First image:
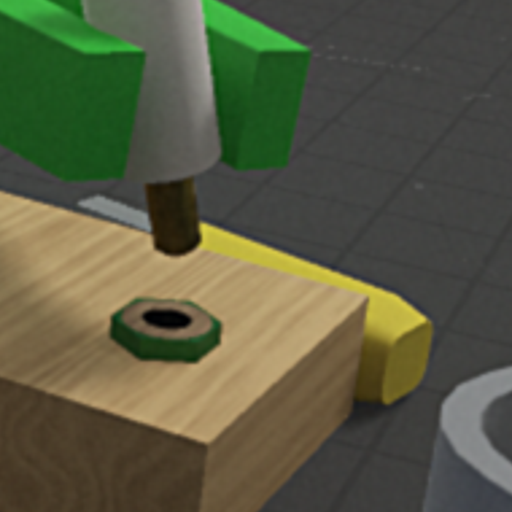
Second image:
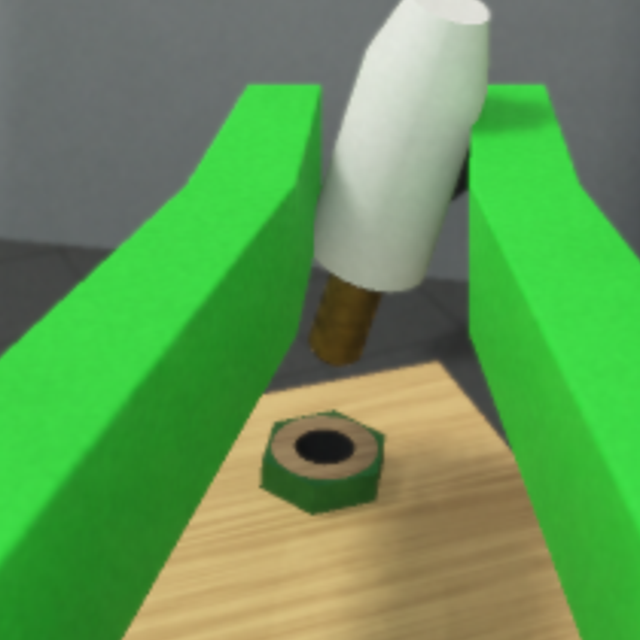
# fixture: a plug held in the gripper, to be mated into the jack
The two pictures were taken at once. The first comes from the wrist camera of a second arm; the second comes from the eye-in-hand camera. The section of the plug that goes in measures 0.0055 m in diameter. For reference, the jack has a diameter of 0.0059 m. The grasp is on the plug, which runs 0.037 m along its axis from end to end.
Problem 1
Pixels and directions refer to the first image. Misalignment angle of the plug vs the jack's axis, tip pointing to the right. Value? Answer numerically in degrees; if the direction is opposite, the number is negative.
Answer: 13
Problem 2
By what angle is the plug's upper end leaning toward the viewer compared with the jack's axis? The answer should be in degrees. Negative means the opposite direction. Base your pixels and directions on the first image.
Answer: 5
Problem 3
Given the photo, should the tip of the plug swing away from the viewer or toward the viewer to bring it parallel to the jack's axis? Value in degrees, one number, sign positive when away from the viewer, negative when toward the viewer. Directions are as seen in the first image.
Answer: -5
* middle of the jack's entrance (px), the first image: (167, 319)
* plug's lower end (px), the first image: (178, 249)
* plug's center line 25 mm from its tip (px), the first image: (146, 35)
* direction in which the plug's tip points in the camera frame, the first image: [0.11, 0.87, 0.49]
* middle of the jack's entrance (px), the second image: (324, 447)
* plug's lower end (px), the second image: (332, 353)
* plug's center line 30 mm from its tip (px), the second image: (426, 72)
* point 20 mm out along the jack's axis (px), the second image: (340, 244)
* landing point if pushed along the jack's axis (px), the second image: (325, 442)
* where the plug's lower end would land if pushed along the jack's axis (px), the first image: (170, 321)
